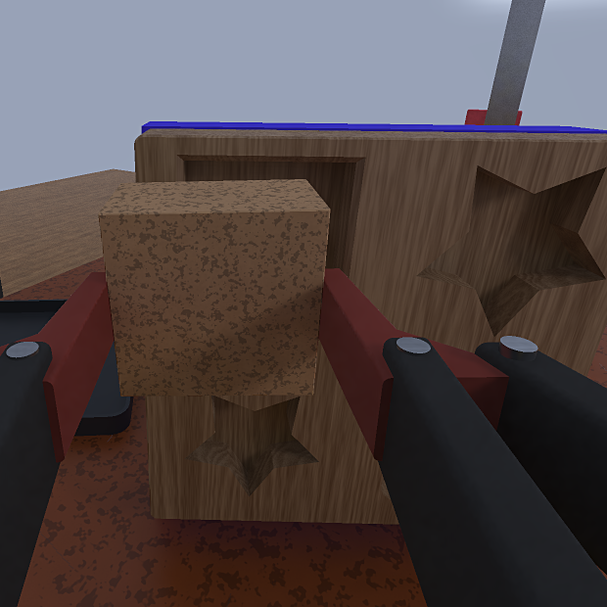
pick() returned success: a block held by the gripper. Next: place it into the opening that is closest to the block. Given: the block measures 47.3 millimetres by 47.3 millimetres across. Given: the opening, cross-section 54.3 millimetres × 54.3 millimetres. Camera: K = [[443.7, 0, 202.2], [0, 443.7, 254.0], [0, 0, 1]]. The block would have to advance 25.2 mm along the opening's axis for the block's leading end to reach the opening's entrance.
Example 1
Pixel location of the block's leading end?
(214, 264)
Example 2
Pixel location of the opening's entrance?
(265, 244)
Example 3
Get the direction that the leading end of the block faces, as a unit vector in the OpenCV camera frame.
[0.02, -0.40, 0.92]
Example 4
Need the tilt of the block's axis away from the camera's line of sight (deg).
25 degrees
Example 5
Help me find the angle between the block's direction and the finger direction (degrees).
4 degrees
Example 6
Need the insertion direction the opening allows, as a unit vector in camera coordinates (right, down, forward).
[0.02, -0.35, 0.94]
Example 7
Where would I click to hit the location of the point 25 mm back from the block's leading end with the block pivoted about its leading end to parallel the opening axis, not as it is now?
(215, 306)
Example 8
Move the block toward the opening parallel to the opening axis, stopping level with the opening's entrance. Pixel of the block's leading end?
(213, 236)
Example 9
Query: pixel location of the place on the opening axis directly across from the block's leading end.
(275, 275)
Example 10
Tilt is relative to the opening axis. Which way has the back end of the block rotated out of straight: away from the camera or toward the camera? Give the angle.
Away from the camera, 3°
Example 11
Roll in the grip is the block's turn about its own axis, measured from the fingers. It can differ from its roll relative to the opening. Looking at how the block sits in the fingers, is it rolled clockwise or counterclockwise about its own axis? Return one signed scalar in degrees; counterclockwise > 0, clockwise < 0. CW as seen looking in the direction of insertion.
0
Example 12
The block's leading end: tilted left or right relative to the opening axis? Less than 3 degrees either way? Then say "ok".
ok
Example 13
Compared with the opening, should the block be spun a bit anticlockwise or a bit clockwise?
clockwise
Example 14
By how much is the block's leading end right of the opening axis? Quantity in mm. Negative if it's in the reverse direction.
-16.1
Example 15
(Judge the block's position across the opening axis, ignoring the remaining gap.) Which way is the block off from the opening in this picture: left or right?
left
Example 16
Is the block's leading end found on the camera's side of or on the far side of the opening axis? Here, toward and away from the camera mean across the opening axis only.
Camera's side
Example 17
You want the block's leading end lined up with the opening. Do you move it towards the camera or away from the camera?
Away
